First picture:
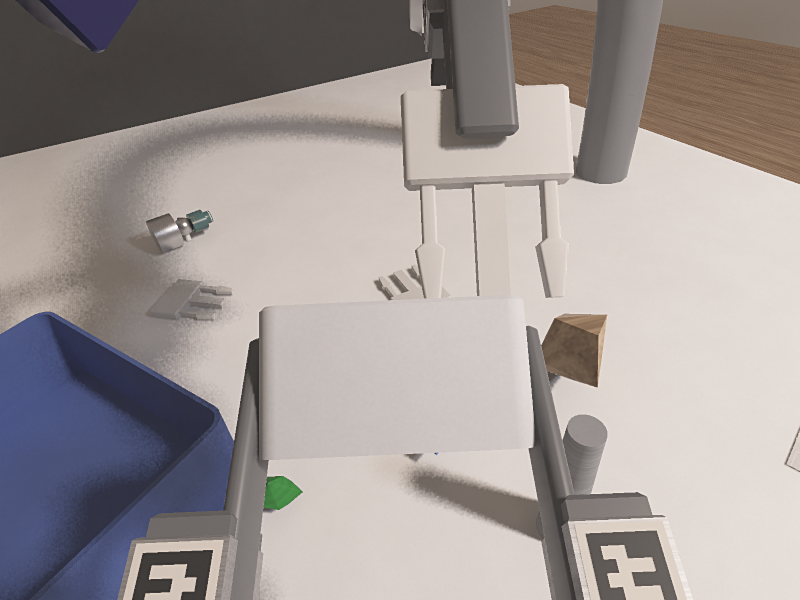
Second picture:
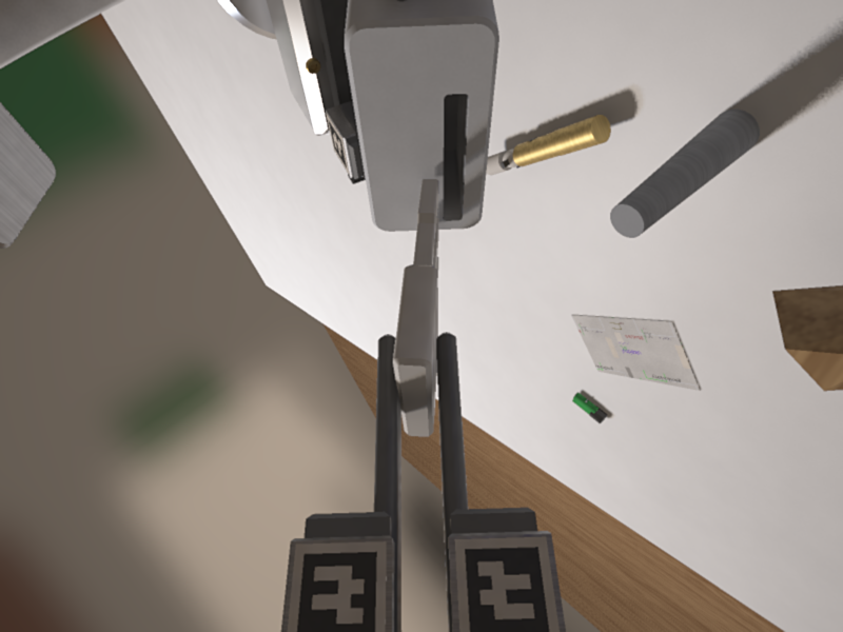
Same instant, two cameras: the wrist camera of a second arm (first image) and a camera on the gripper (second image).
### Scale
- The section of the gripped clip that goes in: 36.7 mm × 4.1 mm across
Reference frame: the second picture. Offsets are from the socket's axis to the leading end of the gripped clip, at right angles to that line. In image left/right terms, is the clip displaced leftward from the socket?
Yes

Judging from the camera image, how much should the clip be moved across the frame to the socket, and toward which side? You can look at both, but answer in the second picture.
6.7 mm toward the right
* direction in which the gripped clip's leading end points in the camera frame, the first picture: [0.04, 1.00, -0.06]
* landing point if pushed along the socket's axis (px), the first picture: (494, 305)
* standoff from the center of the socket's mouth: 0.0014 m
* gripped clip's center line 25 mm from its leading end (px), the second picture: (424, 304)
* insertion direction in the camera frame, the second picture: [-0.02, -0.84, 0.54]
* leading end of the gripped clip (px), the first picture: (493, 299)

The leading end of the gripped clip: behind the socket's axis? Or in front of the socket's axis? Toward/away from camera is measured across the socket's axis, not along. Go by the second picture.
behind

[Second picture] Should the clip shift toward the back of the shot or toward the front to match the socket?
Toward the front
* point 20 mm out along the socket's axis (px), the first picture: (410, 235)
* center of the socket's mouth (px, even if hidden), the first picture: (414, 312)
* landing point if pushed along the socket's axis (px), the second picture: (431, 221)
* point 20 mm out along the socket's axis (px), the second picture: (459, 229)

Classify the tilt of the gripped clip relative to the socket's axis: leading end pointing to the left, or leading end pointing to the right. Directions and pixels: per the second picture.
right

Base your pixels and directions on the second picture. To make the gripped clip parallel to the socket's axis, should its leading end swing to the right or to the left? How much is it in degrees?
6° left
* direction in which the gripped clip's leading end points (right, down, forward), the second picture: [0.08, -0.85, 0.53]
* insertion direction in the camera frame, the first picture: [0.05, 0.99, -0.16]
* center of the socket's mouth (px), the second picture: (454, 165)
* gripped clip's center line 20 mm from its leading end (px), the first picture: (489, 217)

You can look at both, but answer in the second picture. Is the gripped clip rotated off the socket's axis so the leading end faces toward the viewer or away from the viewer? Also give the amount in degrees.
0°
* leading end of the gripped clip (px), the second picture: (431, 225)

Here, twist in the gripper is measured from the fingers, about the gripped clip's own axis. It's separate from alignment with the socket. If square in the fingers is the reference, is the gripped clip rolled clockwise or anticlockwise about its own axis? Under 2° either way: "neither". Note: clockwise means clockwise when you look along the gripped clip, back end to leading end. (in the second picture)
neither

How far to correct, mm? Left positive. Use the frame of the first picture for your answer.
19.5 mm
